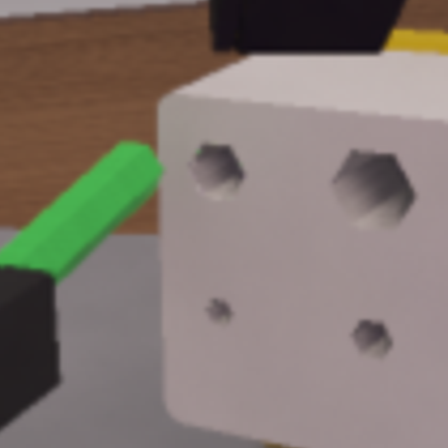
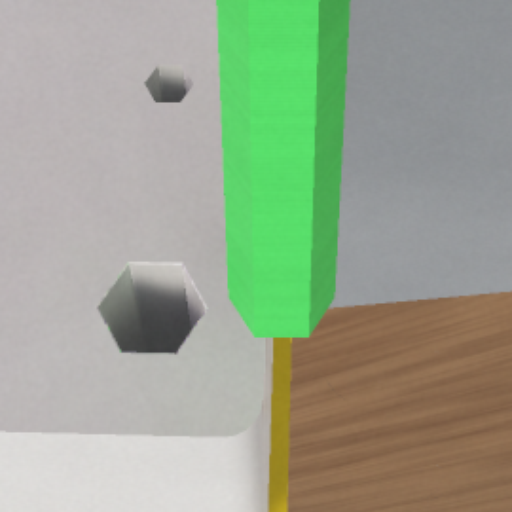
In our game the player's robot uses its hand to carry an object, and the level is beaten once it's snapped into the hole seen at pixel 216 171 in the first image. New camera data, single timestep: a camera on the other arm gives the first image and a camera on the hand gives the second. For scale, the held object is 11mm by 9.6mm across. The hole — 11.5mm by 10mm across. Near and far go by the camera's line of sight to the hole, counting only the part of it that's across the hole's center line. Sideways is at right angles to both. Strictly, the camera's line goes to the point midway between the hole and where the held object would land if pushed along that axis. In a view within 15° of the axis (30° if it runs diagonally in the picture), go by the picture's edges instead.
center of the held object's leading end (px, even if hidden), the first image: [140, 165]
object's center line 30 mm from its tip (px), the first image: [57, 241]
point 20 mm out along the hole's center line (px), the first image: [164, 200]
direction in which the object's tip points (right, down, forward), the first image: [0.53, -0.42, 0.74]
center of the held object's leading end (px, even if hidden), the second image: [281, 301]
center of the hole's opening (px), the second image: [151, 307]
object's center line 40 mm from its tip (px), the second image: [283, 34]
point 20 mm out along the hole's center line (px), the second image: [136, 228]
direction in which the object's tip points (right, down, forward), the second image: [0.00, 0.68, 0.73]
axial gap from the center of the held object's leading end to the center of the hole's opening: 3.9 mm
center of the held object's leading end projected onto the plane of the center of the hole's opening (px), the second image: [281, 315]
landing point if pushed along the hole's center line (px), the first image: [150, 159]

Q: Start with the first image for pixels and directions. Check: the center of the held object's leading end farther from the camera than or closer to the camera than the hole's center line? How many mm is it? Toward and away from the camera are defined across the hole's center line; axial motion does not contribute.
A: farther, 11.6 mm

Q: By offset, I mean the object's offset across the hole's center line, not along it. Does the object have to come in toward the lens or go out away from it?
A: in

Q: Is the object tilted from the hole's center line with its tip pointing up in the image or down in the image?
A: up

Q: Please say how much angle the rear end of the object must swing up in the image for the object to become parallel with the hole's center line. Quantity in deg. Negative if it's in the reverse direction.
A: 10

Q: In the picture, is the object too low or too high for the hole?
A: It's too high in the picture.

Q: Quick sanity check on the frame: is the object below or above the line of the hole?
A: Above

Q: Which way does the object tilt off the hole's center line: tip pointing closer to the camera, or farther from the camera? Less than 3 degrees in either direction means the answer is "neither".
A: closer

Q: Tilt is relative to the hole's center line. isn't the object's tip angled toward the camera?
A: yes
